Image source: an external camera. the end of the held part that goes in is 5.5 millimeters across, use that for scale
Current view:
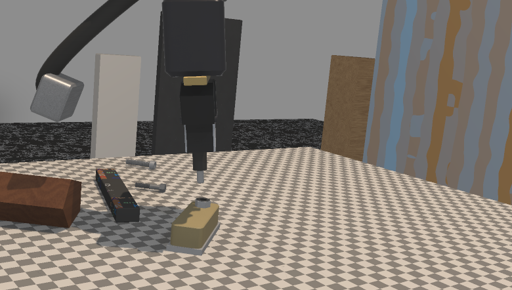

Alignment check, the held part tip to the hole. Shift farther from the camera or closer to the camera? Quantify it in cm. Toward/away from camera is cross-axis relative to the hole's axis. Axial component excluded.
Hard to tell from this view: somewhere between 0.40 cm closer and 0.80 cm farther. I'd look again from closer, or from another side.
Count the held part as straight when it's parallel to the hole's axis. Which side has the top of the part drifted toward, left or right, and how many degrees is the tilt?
Left, 7°
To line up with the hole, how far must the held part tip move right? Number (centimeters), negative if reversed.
0.31
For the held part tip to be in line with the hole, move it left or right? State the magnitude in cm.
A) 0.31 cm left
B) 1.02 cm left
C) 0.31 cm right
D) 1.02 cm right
C
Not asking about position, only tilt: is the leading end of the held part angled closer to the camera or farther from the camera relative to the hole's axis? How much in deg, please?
Hard to tell from this view: somewhere between 8° closer and 21° farther. A closer look or another angle would help.
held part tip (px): (200, 183)
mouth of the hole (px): (203, 199)
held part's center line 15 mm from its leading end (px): (199, 164)
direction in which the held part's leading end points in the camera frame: [0.02, 0.99, 0.15]
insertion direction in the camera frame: [-0.09, 0.98, 0.16]
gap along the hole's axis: 1.36 cm
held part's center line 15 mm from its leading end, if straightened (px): (202, 164)
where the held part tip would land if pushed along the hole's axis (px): (199, 199)
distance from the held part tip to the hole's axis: 0.31 cm
